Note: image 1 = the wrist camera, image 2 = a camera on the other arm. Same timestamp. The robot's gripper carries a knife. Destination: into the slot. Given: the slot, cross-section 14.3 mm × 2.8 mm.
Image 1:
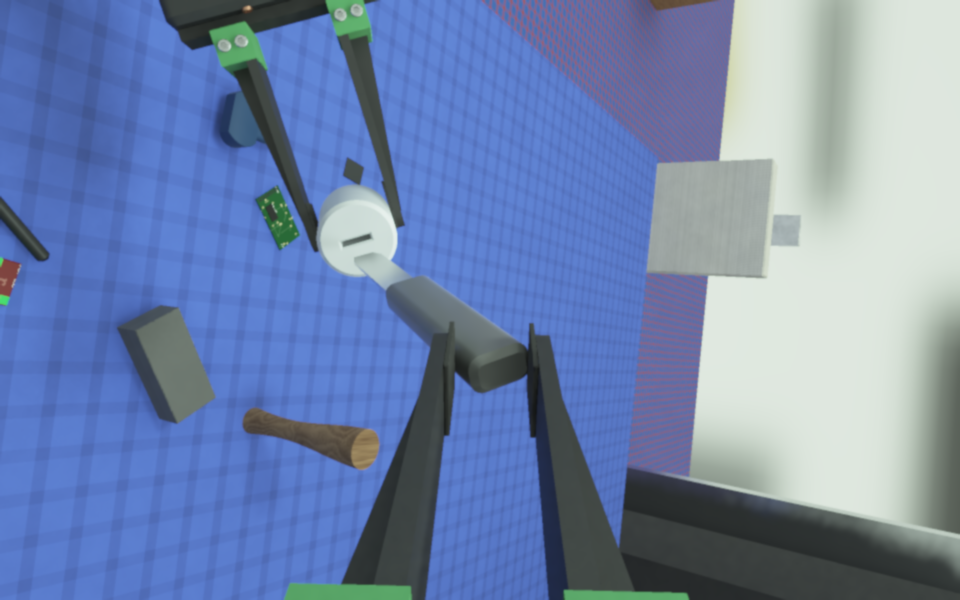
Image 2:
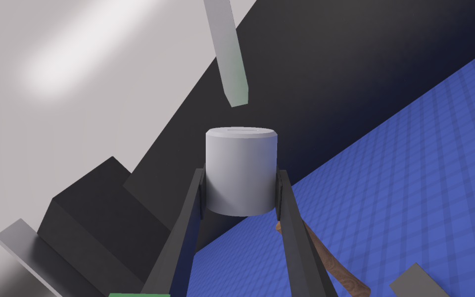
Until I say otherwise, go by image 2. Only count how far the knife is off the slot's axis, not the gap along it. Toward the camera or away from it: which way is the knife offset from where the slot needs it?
Away
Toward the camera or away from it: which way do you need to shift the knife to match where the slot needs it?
Toward
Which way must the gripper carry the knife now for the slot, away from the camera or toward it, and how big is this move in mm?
Toward the camera, 4.0 mm.
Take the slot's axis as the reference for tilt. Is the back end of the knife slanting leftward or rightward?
It slants leftward.
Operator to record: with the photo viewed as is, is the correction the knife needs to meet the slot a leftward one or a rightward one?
Rightward
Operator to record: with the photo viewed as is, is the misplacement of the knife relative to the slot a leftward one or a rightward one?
Leftward
